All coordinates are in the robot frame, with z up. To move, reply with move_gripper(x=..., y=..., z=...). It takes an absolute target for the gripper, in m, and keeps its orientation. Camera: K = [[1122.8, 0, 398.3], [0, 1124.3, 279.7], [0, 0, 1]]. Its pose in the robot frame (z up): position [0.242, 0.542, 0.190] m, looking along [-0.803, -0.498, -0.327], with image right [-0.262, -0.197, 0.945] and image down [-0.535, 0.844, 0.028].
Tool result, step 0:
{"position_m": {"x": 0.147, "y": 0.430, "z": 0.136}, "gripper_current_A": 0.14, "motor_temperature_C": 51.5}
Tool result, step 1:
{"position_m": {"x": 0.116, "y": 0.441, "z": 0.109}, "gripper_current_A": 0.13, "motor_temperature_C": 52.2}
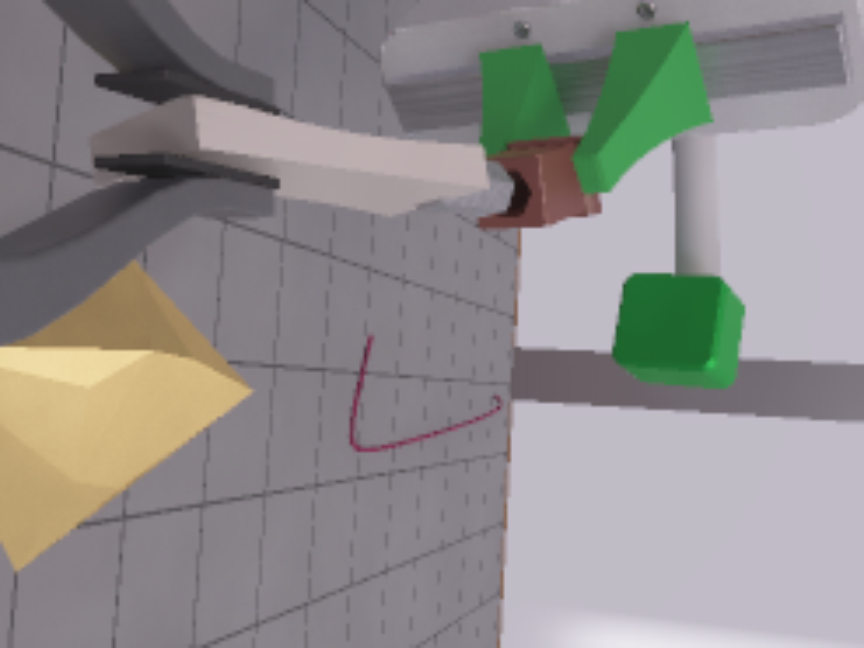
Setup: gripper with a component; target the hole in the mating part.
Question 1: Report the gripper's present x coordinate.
0.116
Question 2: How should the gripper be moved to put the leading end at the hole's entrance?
move_gripper(x=0.102, y=0.431, z=0.108)
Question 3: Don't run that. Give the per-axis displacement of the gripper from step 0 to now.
{"x": -0.031, "y": 0.011, "z": -0.027}
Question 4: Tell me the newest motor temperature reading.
52.2 C
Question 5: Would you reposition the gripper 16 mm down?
move_gripper(x=0.116, y=0.441, z=0.093)
